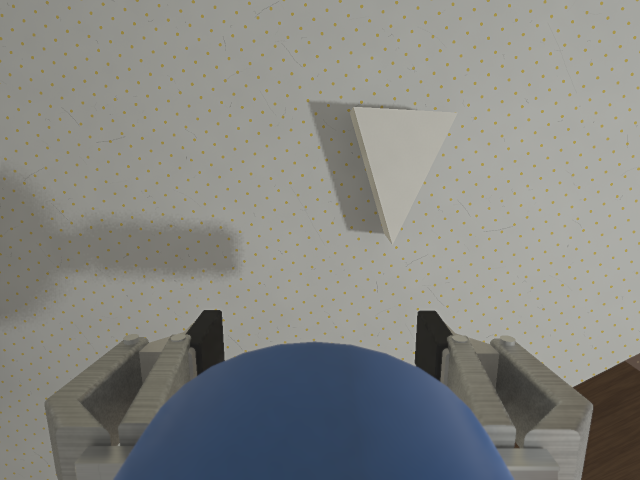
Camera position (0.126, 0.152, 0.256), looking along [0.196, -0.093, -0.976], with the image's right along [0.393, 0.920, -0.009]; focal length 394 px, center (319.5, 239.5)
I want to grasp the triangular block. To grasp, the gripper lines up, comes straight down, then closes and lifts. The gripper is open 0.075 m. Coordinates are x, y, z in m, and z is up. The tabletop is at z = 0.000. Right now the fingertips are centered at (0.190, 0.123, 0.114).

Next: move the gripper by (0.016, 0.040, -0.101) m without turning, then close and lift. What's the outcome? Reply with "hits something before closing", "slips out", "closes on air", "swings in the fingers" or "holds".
closes on air
